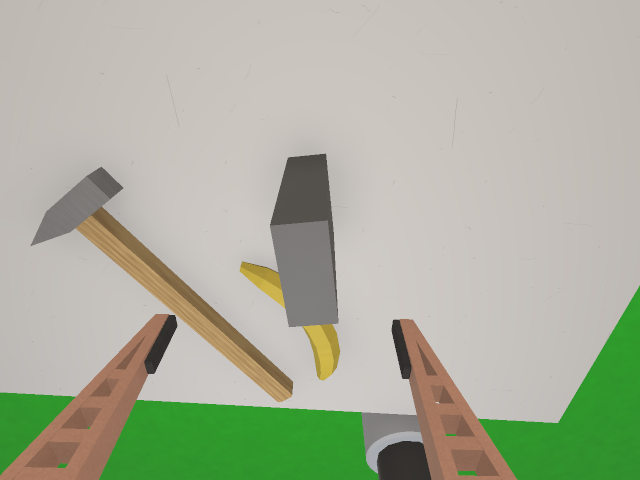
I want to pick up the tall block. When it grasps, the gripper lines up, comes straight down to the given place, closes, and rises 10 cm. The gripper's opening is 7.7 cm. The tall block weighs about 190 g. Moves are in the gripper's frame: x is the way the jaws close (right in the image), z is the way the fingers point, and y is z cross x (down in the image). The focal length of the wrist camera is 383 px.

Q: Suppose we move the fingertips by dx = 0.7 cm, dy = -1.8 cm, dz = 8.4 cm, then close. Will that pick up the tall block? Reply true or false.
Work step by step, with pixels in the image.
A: Open fingertips: [237, 187] and [383, 191]
Their height above the table: 8.8 cm
Way in: clear.
Between the pads: nothing. They close 0.4 cm to the side of it.
Answer: false

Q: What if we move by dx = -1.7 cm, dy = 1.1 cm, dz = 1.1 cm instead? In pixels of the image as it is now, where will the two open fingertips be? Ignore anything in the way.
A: [148, 322] and [342, 326]

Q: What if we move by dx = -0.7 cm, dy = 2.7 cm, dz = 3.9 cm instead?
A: [198, 308] and [358, 311]

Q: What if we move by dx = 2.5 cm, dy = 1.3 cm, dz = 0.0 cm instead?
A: [249, 348] and [454, 352]

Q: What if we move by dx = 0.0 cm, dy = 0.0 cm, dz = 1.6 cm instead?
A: [190, 292] and [385, 296]
